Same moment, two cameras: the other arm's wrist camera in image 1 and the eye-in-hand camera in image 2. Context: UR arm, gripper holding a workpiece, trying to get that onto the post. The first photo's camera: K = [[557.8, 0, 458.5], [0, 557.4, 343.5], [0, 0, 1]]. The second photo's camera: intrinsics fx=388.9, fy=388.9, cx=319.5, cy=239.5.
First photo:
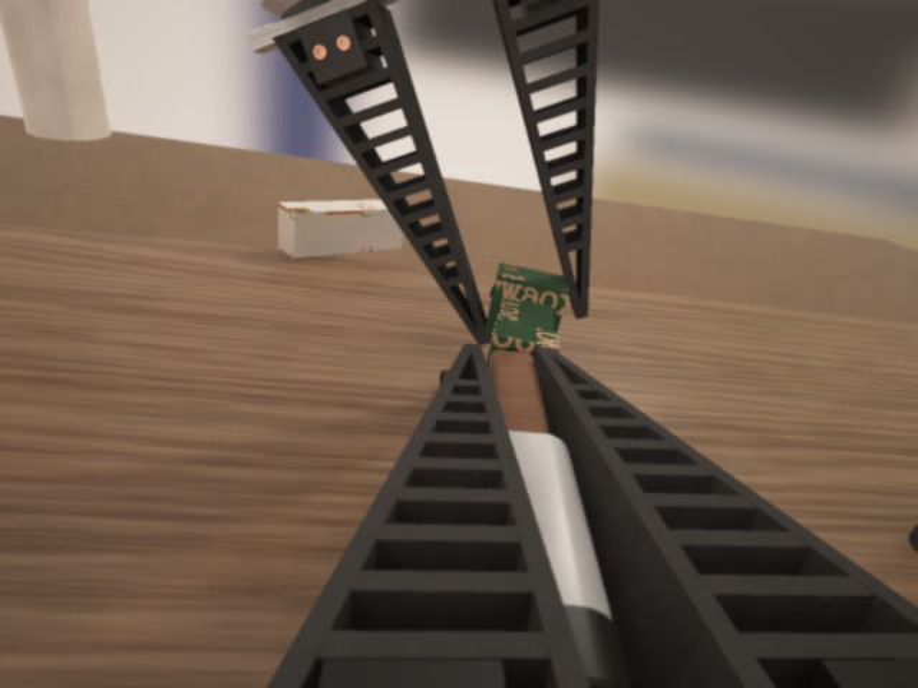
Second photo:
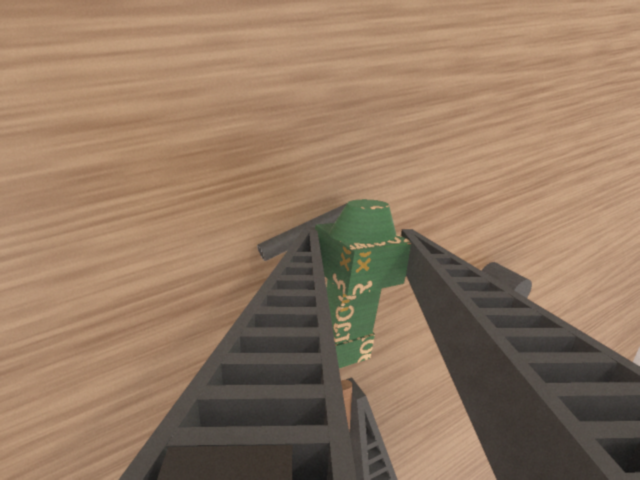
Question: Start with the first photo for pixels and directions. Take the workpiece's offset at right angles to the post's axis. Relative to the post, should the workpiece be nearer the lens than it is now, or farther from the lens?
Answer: Nearer

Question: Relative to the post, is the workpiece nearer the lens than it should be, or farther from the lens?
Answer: Farther

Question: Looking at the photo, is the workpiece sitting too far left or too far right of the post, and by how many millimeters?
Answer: Too far right, 3.0 mm

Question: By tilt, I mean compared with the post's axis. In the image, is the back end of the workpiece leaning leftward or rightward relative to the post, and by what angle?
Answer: Rightward, 6°

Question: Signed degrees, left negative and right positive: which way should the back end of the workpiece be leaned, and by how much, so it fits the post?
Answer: -6°

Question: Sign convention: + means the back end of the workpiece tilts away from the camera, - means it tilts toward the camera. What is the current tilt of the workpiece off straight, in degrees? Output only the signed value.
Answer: -2
